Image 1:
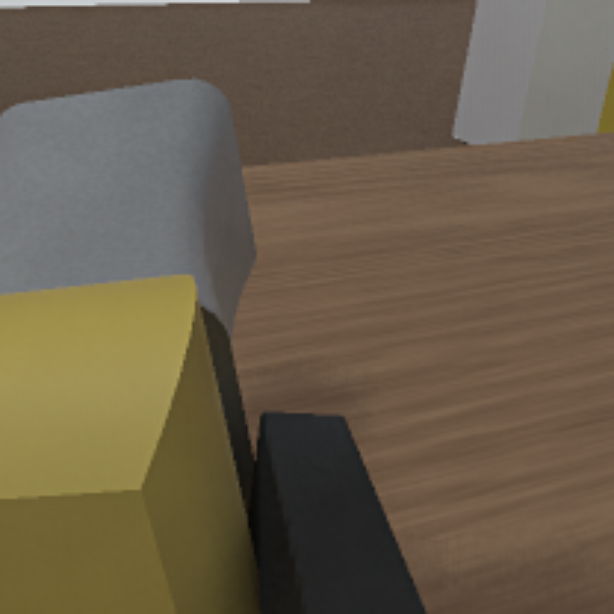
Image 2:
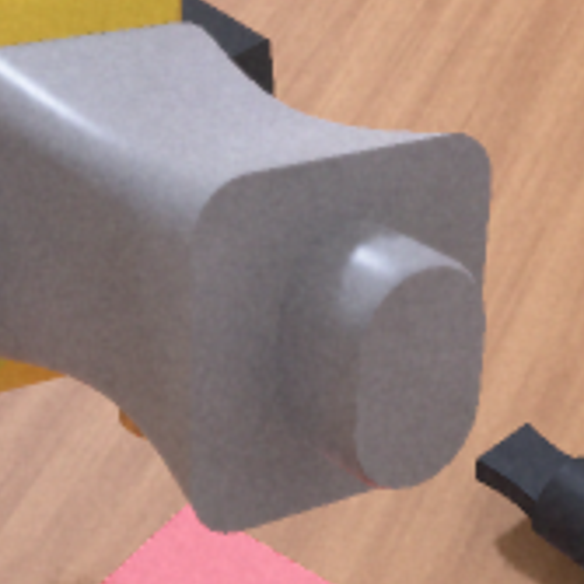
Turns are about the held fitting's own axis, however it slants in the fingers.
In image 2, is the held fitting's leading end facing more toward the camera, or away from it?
toward
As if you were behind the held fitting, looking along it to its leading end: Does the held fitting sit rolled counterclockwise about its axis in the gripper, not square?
yes
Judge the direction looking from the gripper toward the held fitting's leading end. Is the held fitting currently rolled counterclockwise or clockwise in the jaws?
counterclockwise
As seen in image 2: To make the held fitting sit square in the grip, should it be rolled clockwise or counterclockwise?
counterclockwise
